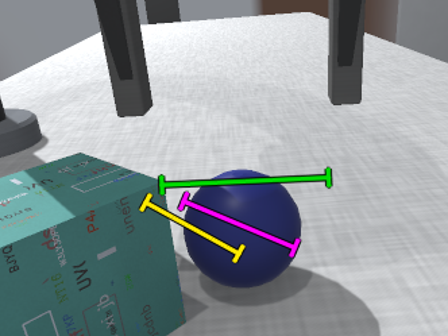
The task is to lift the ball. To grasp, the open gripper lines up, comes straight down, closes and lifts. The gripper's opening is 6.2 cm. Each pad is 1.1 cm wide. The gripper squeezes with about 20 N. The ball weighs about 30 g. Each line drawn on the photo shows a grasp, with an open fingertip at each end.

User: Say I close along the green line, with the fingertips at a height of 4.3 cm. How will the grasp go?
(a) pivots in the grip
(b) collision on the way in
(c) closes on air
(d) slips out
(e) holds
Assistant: d
